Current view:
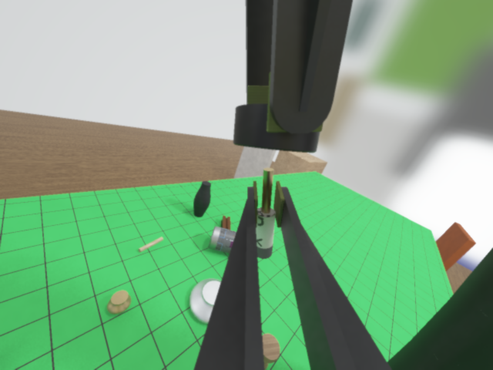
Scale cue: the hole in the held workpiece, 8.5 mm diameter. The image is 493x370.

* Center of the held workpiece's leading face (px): (273, 148)
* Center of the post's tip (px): (268, 169)
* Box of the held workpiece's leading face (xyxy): [233, 144, 315, 153]
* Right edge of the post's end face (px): (273, 169)
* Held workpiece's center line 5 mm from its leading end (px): (274, 138)
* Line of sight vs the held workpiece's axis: 88.0 deg
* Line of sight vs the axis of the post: 71.9 deg
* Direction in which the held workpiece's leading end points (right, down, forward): [-0.09, 0.96, 0.25]
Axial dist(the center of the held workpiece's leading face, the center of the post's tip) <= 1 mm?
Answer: No
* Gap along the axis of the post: 15.7 mm
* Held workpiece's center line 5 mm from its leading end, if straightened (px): (274, 138)
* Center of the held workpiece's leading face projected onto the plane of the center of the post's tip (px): (271, 174)
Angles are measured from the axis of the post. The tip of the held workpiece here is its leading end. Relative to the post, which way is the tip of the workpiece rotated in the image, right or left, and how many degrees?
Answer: Left, 3.3 degrees
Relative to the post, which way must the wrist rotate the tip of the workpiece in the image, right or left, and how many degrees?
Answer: Right, 3.3 degrees
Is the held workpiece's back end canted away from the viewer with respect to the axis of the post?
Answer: Yes
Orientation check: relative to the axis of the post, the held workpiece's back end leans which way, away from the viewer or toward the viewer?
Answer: Away
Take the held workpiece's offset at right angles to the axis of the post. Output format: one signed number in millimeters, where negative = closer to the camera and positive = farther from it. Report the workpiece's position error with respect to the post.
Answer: -9.5
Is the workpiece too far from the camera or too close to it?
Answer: Too close to the camera, by 9.5 mm.
